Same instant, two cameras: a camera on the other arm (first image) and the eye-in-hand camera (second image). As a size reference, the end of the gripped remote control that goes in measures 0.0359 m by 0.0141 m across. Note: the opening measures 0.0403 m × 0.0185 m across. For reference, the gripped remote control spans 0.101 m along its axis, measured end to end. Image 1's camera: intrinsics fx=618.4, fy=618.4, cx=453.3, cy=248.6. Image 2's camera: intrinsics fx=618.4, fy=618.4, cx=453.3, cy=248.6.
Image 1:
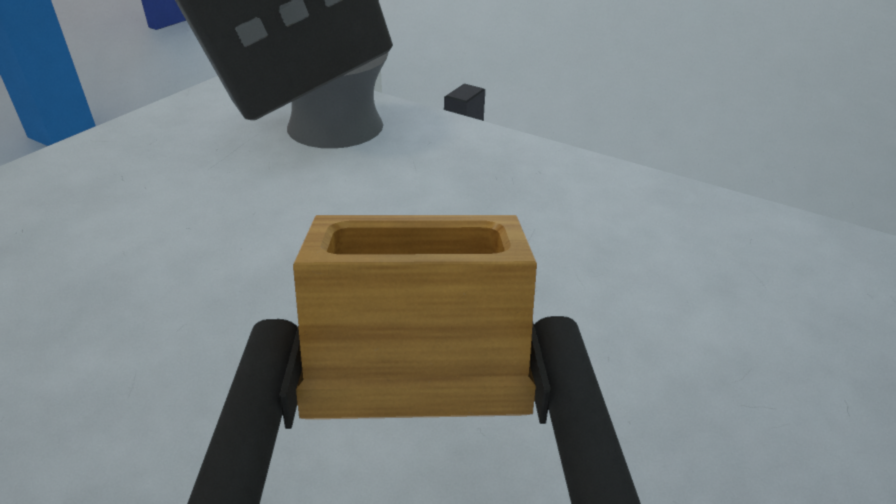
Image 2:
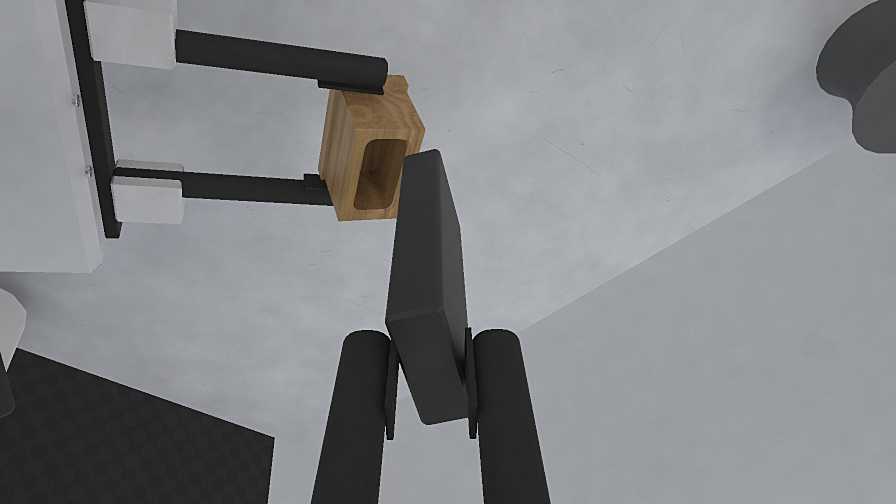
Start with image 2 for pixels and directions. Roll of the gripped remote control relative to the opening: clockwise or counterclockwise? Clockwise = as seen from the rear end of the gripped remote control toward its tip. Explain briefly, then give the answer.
Across its tip, its midline runs from (417, 197) to (448, 190)
Matched to the opening, that would run from (417, 191) to (448, 197)
So it's rolled about 26° counterclockwise
=> Counterclockwise

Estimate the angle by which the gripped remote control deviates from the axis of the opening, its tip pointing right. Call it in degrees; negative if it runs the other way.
11

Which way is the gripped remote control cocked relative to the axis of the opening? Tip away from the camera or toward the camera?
Away

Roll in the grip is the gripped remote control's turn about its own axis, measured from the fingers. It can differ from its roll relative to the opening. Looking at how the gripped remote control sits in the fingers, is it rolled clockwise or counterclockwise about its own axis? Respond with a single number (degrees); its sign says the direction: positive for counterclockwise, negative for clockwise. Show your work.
Across its tip, its midline runs from (417, 197) to (448, 190)
Square in the fingers, that would run from (416, 194) to (448, 194)
So it's rolled about 14° counterclockwise
=> 14

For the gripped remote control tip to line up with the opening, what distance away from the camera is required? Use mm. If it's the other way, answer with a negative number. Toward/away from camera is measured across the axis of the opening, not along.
16.1

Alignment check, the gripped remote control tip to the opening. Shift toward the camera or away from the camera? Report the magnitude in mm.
Away, 16.1 mm

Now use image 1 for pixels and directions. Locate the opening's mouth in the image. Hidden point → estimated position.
(416, 236)

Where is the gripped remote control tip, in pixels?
(313, 75)

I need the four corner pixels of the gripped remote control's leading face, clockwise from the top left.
(236, 100), (369, 34), (391, 50), (252, 122)

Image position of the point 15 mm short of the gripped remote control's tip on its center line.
(285, 11)

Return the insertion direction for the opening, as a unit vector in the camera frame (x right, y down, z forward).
[-0.02, 0.92, 0.39]

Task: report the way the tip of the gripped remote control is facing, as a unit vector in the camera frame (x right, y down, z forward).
[0.22, 0.67, 0.70]

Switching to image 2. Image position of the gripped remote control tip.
(432, 194)

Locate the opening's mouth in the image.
(380, 178)

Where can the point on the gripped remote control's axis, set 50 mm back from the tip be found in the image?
(432, 261)

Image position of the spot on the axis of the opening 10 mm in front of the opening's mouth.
(386, 193)

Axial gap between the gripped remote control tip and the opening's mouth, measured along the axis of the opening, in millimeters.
35.4 mm

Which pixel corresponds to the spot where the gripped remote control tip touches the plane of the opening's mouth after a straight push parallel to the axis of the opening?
(406, 136)

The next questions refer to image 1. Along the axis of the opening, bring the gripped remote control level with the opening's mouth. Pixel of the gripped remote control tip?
(324, 225)

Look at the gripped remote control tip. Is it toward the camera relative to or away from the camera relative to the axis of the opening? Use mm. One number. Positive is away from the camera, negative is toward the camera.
8.9

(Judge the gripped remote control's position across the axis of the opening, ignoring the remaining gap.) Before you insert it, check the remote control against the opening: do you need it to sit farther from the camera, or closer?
Closer
